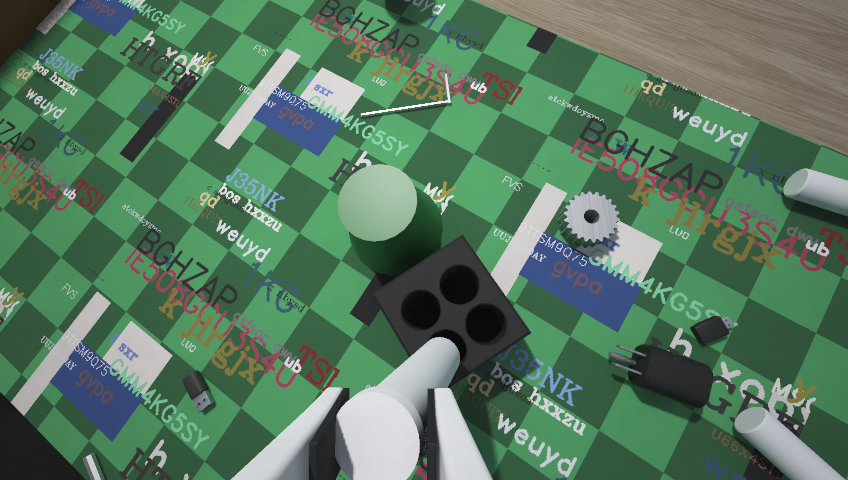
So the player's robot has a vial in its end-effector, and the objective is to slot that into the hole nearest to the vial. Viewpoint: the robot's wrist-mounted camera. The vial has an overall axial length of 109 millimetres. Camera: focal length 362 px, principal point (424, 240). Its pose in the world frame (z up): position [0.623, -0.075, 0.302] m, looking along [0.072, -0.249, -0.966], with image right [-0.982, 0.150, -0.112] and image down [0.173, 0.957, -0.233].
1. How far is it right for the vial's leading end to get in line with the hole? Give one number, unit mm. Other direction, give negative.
1.8

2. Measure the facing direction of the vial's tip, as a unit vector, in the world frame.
[-0.14, -0.13, -0.98]

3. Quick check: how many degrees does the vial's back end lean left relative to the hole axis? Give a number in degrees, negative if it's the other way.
7

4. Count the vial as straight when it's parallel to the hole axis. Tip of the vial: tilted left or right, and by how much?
Right by 7°

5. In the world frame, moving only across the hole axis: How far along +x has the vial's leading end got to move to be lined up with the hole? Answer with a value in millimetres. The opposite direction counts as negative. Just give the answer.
-2.0

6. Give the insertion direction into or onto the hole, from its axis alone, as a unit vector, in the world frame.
[0.00, 0.00, -1.00]

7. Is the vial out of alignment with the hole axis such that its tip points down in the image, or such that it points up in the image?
Up
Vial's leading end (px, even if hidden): (440, 356)
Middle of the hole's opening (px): (446, 351)
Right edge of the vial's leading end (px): (458, 357)
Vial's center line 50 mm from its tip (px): (420, 381)
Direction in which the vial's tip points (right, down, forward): [0.23, 0.09, 0.97]

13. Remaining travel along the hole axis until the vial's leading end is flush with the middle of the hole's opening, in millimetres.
Unclear when looking along the axis: roughly 20 to 46 mm. A look from the side would help.
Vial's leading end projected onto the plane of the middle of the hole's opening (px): (443, 353)
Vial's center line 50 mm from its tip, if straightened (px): (433, 365)
